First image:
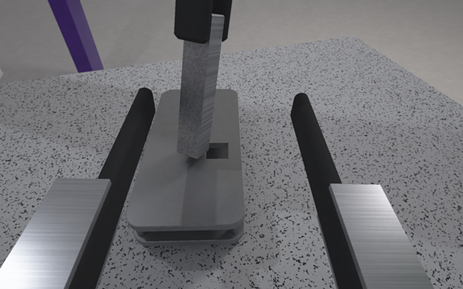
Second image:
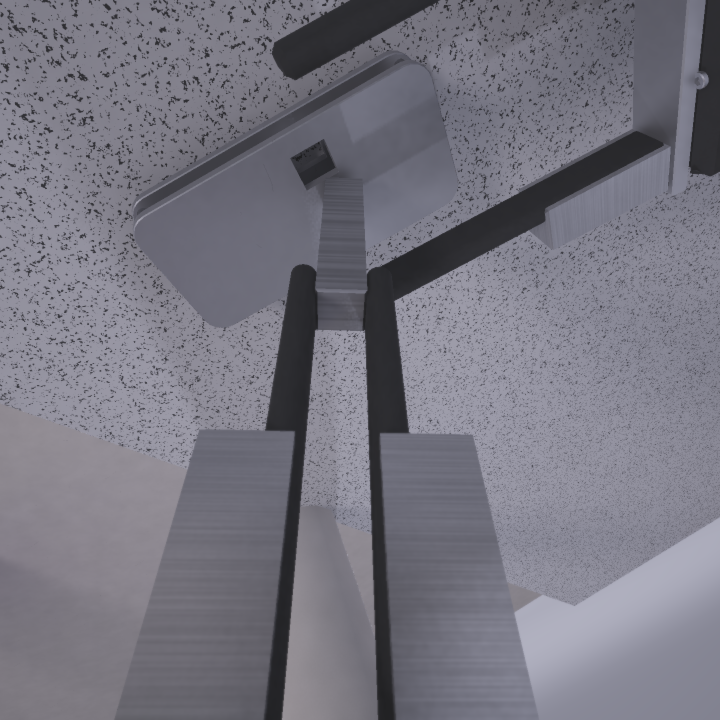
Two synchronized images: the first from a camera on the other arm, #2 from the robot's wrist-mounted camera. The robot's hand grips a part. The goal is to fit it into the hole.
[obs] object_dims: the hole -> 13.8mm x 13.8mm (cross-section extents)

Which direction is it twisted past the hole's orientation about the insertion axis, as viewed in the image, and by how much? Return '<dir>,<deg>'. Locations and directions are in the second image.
clockwise,25.2
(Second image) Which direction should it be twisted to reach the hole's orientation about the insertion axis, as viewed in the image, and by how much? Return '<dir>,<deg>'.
counterclockwise,25.2
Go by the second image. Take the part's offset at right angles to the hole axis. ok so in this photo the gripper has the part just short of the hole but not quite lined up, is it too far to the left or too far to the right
too far to the right
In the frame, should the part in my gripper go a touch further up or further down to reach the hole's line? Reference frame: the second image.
up
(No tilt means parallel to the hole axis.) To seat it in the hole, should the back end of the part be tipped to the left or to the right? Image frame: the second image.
right
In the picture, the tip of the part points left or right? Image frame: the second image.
right
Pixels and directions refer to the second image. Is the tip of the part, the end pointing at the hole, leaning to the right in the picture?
Yes
